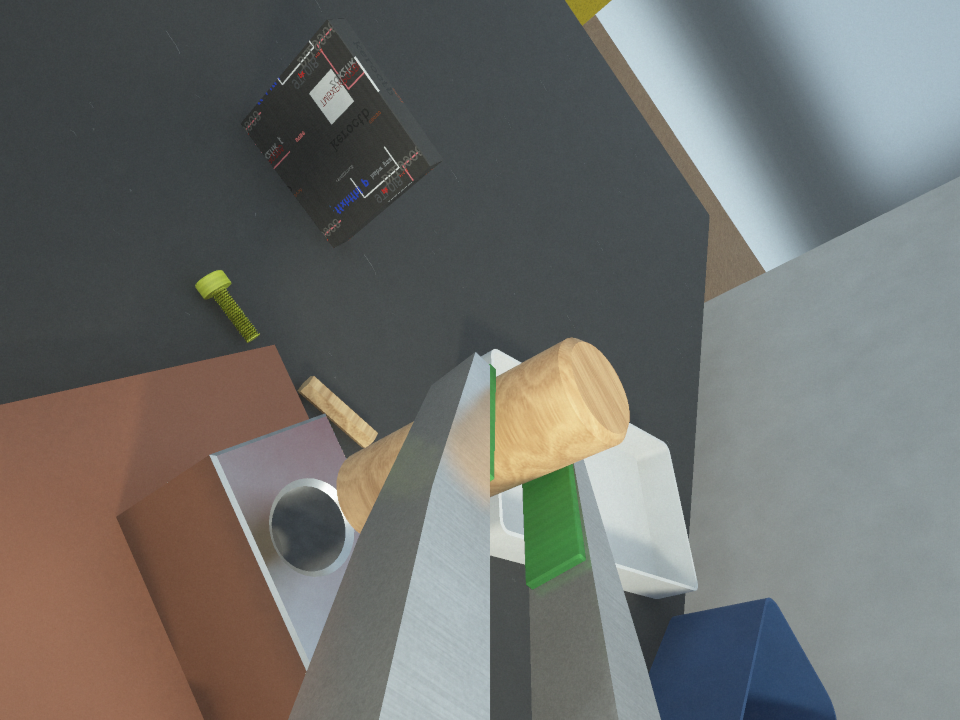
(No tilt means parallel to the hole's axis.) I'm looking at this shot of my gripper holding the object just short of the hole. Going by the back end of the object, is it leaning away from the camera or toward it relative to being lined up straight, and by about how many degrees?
Away from the camera, 2.2°
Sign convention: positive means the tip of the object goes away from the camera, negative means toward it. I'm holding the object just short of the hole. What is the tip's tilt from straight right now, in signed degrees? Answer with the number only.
-2.2
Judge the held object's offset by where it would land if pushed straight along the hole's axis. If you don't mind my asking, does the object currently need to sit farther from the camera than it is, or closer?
closer
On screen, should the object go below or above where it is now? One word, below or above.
below
